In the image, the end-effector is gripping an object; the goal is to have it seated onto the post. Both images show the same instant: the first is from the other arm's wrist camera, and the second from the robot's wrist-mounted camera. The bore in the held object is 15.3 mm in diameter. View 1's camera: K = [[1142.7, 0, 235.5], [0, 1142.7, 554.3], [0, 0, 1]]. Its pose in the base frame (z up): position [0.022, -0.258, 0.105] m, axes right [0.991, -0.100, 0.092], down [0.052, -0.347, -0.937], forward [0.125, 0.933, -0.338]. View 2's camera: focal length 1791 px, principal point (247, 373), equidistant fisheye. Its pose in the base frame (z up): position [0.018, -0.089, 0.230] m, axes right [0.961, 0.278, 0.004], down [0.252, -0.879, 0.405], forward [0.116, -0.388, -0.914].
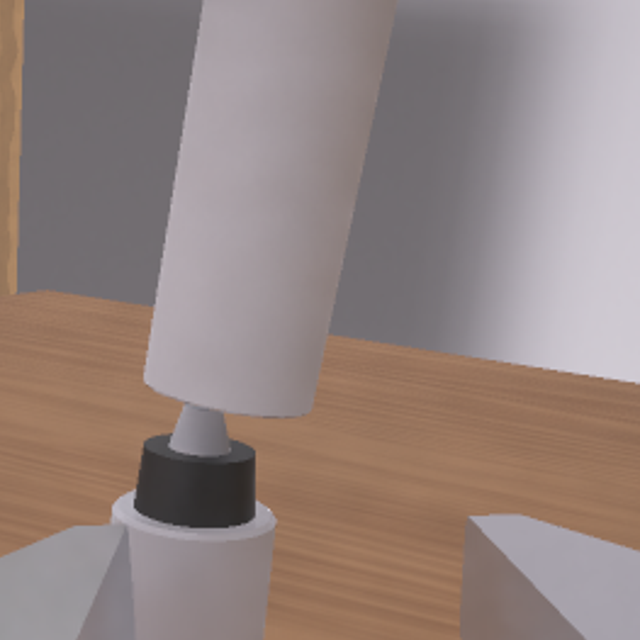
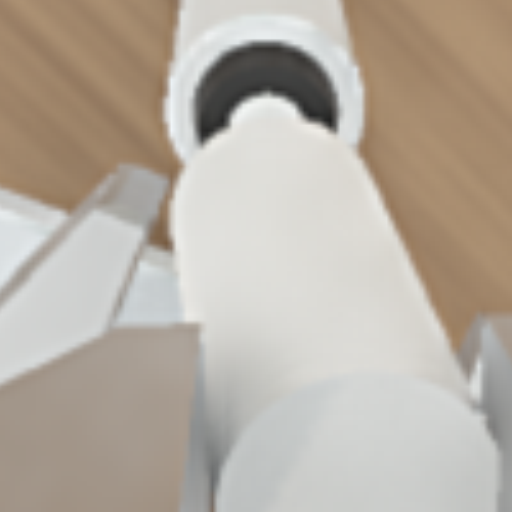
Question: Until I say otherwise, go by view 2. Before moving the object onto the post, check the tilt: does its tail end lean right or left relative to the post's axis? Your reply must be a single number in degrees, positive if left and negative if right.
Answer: -5.0

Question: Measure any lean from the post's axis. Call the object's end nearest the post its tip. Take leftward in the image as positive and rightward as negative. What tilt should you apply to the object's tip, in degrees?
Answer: -5.0°

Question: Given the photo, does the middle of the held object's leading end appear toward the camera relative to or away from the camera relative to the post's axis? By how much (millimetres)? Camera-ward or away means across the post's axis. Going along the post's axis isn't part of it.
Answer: away, 5.4 mm

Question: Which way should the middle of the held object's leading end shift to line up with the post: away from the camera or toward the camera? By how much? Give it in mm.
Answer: toward, 5.4 mm

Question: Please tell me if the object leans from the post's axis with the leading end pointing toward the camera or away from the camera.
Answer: toward

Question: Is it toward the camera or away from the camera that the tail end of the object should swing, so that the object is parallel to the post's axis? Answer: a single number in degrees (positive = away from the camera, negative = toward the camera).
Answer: -1.7
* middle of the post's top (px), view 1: (203, 405)
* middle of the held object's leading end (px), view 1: (227, 395)
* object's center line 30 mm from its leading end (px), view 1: (282, 99)
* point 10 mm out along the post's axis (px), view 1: (211, 315)
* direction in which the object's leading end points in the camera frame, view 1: [-0.18, 0.93, 0.32]
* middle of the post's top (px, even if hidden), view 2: (267, 148)
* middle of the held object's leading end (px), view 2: (273, 214)
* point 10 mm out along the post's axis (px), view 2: (269, 182)
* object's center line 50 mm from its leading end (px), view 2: (355, 485)
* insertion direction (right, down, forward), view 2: [0.00, -0.40, 0.91]
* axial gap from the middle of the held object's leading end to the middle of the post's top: 2.4 mm
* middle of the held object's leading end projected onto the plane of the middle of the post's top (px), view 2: (273, 205)
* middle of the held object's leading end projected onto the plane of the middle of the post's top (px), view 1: (225, 417)

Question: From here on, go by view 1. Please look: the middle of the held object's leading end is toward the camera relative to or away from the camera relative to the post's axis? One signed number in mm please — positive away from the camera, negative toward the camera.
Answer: -4.8

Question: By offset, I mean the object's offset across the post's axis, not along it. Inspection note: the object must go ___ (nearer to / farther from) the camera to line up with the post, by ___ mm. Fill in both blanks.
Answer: Farther from, 4.8 mm

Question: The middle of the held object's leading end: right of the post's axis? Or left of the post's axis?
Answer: right

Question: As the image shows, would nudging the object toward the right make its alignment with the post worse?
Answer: Yes
